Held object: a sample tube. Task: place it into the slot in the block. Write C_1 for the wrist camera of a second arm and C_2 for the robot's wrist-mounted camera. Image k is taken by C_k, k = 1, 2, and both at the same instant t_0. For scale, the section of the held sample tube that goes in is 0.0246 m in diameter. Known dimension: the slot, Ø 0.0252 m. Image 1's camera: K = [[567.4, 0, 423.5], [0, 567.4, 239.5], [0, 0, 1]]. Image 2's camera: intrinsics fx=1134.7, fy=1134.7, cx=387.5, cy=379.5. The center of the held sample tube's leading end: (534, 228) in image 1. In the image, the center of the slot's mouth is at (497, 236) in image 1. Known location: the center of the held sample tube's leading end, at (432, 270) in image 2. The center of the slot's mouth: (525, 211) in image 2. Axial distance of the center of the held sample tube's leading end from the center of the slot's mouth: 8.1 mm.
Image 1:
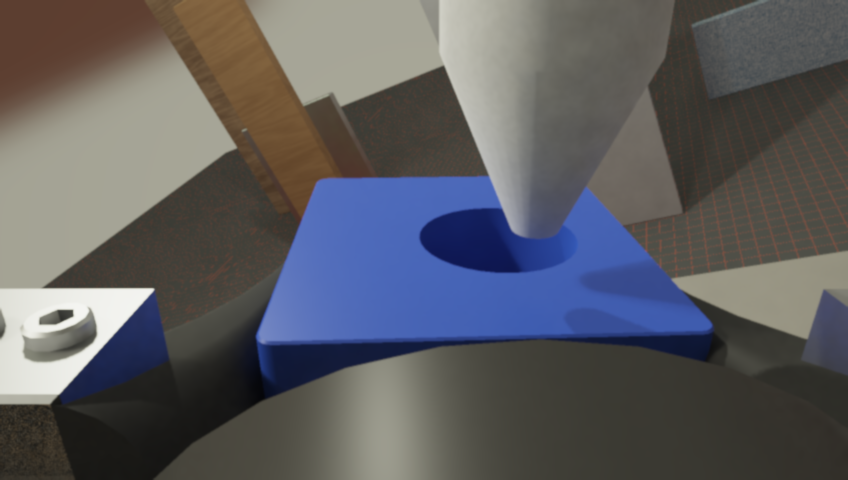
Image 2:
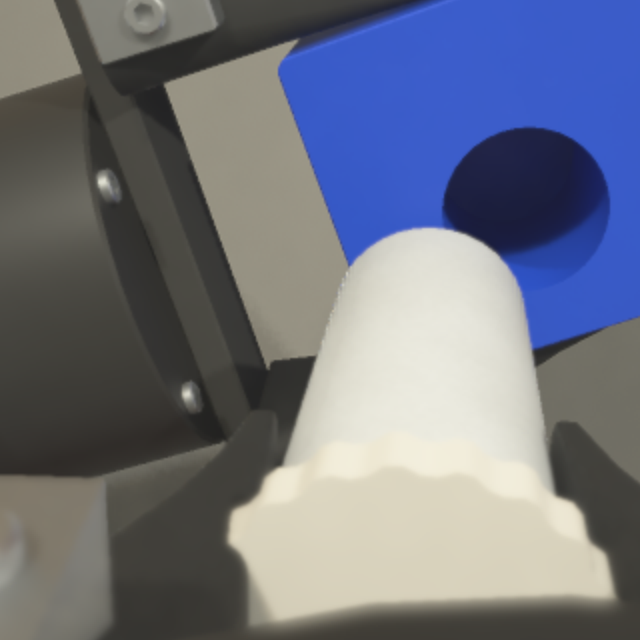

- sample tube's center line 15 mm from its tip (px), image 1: (543, 114)
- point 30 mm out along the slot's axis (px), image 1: (509, 39)
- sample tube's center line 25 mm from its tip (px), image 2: (428, 328)
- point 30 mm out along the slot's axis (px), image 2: (548, 271)
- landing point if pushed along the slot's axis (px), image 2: (431, 254)
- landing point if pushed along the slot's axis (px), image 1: (529, 283)

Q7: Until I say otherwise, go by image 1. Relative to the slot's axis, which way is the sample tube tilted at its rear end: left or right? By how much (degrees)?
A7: 1 degree left

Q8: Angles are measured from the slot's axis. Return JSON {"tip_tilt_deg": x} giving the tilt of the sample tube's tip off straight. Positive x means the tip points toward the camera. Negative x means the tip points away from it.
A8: {"tip_tilt_deg": -2}

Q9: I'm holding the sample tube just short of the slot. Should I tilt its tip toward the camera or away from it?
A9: Toward the camera.

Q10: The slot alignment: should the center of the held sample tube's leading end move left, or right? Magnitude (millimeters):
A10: 5.2 mm left

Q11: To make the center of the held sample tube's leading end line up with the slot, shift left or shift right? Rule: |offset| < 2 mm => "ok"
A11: left

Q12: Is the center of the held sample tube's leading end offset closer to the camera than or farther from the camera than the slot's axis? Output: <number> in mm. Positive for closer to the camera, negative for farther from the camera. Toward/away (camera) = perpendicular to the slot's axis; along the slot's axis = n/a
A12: 14.8

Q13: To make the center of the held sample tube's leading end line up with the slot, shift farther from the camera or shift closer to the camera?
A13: farther
